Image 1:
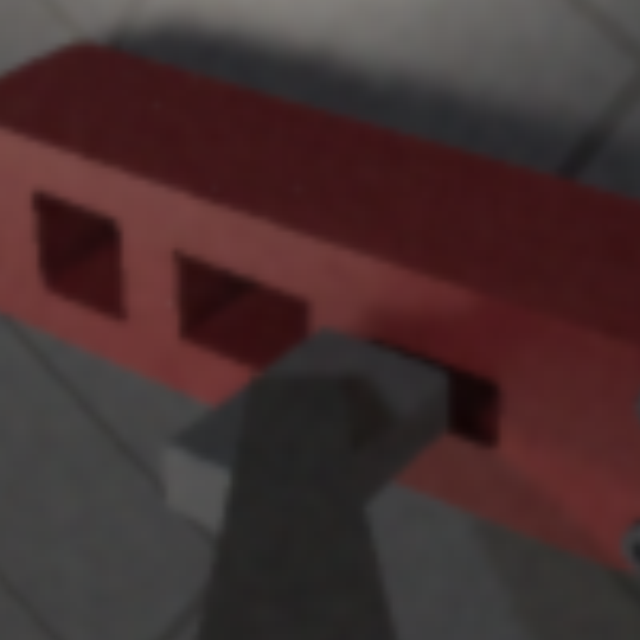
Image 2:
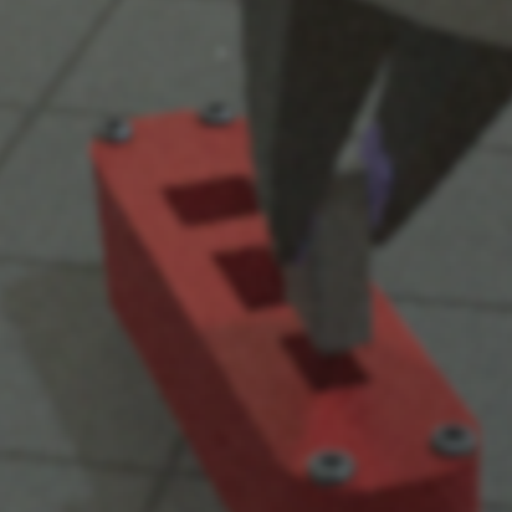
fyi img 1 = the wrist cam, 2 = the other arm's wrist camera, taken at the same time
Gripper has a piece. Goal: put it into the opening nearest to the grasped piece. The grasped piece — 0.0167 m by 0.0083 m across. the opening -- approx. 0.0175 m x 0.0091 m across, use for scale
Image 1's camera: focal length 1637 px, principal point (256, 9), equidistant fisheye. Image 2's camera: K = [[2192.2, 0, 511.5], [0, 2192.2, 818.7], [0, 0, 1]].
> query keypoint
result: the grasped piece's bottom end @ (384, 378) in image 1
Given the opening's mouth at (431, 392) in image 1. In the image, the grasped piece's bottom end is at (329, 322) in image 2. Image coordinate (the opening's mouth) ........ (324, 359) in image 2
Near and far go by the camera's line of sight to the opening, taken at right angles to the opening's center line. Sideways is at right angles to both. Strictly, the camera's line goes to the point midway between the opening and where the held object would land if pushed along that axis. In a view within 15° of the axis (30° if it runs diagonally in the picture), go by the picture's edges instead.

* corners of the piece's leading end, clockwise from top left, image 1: (324, 326), (447, 374), (444, 431), (324, 382)

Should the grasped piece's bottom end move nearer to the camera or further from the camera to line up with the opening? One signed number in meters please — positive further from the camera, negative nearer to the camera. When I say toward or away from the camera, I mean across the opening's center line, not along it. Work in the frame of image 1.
0.000

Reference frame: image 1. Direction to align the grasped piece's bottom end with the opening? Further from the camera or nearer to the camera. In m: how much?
0.000 m
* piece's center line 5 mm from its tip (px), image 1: (357, 400)
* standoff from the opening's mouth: 0.003 m
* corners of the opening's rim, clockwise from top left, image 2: (274, 336), (333, 324), (374, 383), (314, 395)
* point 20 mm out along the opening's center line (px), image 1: (323, 486)
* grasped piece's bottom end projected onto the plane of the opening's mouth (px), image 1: (401, 363)
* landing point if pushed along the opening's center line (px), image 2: (330, 343)
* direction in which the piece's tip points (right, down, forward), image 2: [-0.02, 0.73, 0.68]
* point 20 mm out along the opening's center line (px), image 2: (318, 232)

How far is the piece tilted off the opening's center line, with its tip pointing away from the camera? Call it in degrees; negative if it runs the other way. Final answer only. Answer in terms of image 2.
0
